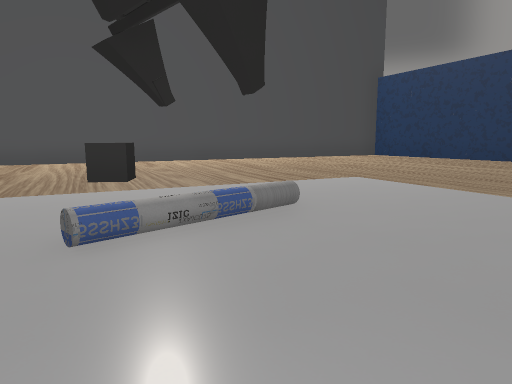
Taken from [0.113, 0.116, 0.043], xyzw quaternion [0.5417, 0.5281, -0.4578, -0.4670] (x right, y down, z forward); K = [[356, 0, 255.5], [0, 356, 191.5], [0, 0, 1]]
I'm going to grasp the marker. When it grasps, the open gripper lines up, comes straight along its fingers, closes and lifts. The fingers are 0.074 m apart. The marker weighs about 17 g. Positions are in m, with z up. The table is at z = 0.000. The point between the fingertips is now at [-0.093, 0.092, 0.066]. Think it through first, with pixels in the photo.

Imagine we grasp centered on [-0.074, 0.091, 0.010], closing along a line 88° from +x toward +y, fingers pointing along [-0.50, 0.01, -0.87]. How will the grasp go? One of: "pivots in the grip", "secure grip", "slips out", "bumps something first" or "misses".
Open fingertips: [131, 203] and [270, 203]
Their height above the table: 0.010 m
Way in: clear.
The fingers overlap it by 0.009 m from their tips.
They meet a corner or a slope.
That's too steep for friction to hold.
Answer: slips out
